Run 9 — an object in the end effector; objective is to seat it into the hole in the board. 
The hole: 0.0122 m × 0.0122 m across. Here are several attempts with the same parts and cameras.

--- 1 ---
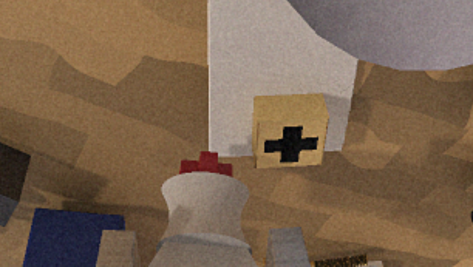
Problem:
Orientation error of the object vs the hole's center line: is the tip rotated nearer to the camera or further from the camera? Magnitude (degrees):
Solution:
Nearer, 2°

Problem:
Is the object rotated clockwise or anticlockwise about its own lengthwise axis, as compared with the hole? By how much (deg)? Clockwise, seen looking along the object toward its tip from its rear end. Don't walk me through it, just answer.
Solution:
Clockwise, 7°

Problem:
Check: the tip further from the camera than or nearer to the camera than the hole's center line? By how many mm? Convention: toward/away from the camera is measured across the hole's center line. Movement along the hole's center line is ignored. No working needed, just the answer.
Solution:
Further, 3.8 mm

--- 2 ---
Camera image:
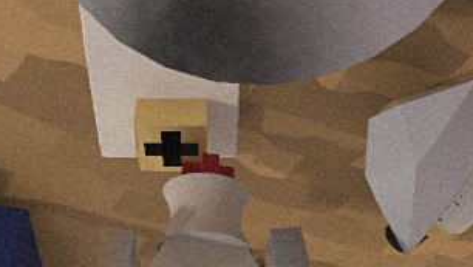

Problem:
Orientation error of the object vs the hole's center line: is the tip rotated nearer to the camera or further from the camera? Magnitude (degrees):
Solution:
0°

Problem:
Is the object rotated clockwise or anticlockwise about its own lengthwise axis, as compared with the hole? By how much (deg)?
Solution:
Clockwise, 9°

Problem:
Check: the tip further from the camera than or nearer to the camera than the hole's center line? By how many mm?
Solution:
Further, 6.3 mm

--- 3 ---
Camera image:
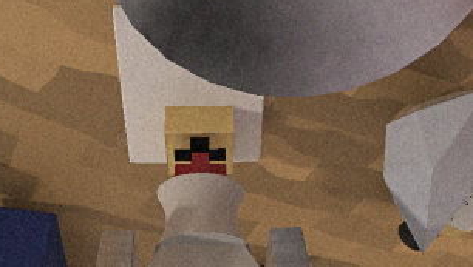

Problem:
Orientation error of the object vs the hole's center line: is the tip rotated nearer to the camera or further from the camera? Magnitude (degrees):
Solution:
0°

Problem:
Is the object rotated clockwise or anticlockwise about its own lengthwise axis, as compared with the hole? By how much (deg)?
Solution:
0°

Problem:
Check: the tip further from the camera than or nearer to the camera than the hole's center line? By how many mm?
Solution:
0.0 mm

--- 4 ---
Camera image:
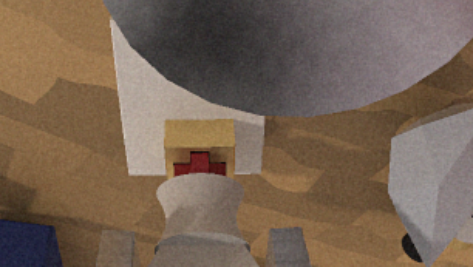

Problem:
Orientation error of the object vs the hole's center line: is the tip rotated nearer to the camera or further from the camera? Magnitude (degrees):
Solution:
0°

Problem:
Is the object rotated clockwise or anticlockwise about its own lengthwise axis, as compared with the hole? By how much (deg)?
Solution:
0°

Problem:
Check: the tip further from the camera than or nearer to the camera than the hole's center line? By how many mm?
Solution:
Nearer, 0.1 mm

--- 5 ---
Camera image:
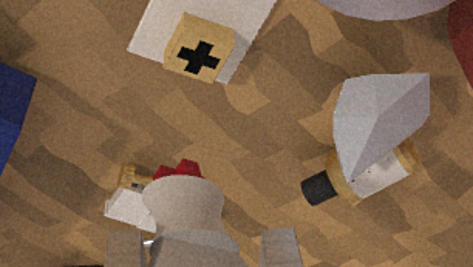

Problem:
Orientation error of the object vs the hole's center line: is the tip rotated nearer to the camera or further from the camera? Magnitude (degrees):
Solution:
Further, 5°

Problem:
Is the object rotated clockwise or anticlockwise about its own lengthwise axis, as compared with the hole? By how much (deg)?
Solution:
Clockwise, 6°

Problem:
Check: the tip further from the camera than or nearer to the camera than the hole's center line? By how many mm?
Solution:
Further, 1.3 mm

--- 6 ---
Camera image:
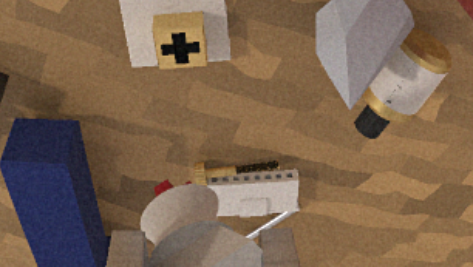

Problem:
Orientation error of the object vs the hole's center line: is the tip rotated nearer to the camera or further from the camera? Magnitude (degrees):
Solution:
Further, 19°

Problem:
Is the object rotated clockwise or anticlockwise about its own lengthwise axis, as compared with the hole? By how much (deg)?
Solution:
Anticlockwise, 26°

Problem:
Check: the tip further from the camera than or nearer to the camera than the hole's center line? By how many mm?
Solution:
Further, 2.8 mm

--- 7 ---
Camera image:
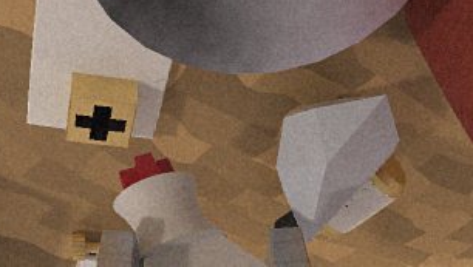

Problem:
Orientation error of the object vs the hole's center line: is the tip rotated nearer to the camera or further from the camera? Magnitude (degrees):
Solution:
Nearer, 2°

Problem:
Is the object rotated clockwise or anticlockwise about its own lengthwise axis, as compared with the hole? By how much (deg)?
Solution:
Anticlockwise, 13°

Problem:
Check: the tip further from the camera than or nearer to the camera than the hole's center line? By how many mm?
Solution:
Further, 1.6 mm

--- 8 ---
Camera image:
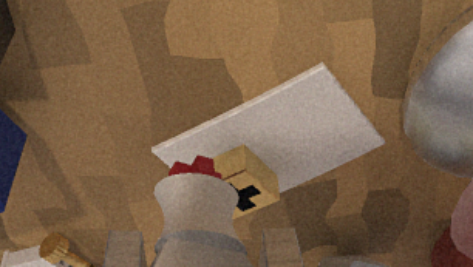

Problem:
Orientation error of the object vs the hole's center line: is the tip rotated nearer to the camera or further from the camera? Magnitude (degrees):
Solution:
Further, 3°

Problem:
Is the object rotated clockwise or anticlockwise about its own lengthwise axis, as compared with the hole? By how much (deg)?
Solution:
Anticlockwise, 29°

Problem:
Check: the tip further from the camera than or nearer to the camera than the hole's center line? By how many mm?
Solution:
Nearer, 12.9 mm
